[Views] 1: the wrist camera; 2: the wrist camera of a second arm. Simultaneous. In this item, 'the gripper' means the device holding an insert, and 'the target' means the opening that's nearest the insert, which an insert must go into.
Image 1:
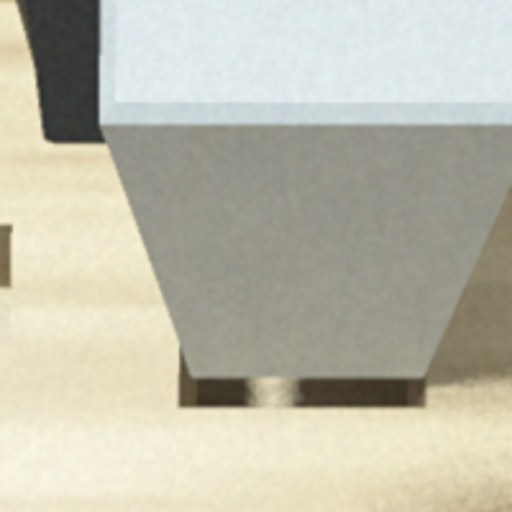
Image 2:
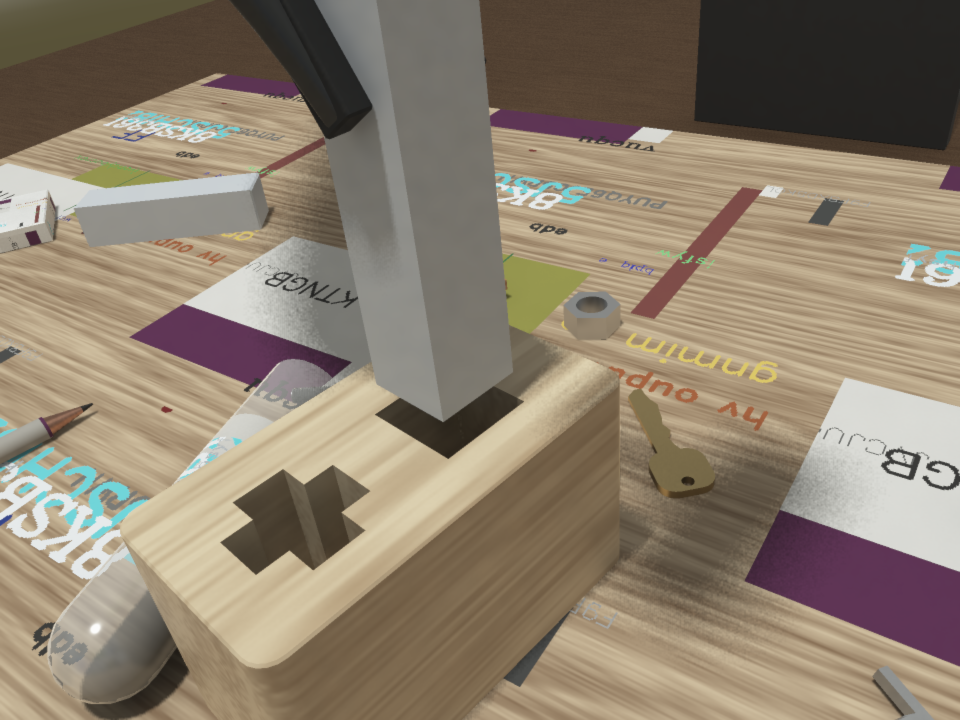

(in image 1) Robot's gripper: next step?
It's lined up and straight, so guide it straight in.
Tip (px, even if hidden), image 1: (307, 266)
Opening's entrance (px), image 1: (302, 286)
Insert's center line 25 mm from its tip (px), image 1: (309, 208)
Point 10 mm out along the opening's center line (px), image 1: (302, 267)
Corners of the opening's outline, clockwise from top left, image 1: (180, 166), (424, 166), (426, 408), (178, 408)
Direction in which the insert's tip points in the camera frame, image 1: [0.00, 0.16, 0.99]
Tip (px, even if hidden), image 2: (444, 381)
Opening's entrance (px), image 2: (449, 408)
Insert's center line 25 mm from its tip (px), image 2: (430, 288)
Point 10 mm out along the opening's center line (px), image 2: (444, 374)
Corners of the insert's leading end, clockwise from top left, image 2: (382, 386), (445, 345), (508, 375), (443, 421)
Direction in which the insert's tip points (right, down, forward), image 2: [0.10, 0.81, 0.58]
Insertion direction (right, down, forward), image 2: [0.10, 0.81, 0.58]
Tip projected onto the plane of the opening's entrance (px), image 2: (448, 406)
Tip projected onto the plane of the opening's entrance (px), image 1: (306, 280)
